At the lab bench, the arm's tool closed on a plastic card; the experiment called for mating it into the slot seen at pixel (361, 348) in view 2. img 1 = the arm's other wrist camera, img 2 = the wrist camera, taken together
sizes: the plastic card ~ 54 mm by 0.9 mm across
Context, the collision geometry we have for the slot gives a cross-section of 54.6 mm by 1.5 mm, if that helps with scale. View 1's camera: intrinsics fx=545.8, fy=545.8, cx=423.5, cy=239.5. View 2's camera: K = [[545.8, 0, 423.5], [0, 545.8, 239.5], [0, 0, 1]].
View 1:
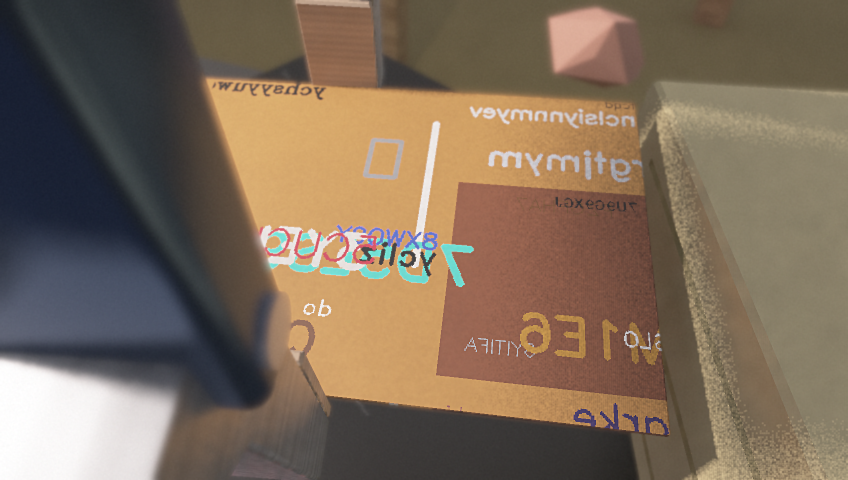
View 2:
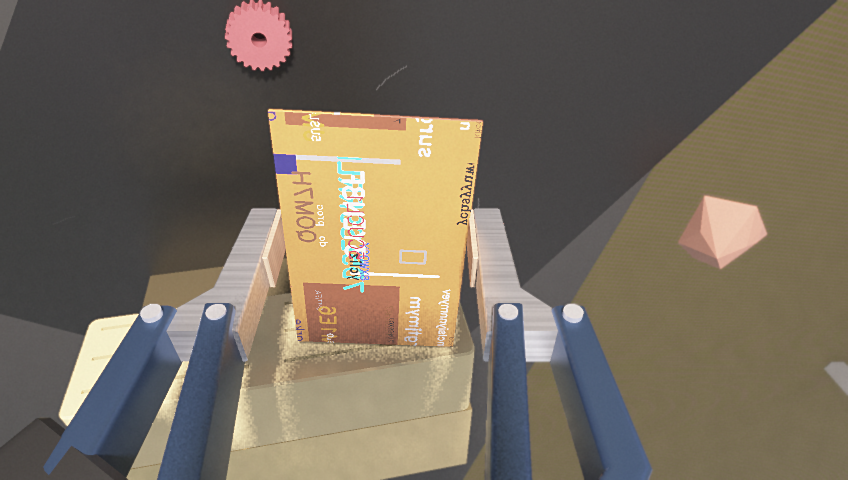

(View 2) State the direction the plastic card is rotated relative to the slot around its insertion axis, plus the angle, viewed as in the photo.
clockwise, 11°

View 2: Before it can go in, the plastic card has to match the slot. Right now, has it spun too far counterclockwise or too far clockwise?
clockwise

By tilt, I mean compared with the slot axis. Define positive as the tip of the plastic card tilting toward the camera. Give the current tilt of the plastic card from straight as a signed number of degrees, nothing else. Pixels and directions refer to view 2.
3

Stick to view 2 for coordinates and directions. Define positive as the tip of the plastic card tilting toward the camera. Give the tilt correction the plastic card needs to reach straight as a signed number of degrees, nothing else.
-3
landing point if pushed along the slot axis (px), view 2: (376, 353)
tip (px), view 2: (375, 343)
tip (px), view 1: (649, 240)

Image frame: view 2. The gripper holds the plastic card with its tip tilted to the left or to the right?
The tip is tilted to the left.

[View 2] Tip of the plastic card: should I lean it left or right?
Right.
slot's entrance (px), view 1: (691, 284)
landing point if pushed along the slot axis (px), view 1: (691, 243)
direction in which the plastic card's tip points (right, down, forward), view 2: [-0.06, 0.79, 0.62]

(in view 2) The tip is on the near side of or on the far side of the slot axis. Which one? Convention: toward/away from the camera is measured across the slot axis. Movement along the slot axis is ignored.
near side

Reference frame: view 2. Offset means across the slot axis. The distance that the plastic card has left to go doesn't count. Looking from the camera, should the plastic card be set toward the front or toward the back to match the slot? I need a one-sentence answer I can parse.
It should be set toward the back.
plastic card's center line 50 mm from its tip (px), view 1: (308, 212)
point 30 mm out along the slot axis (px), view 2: (354, 291)
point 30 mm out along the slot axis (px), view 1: (478, 270)

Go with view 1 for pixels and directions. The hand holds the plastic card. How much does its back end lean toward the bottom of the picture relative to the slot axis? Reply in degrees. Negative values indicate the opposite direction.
-1
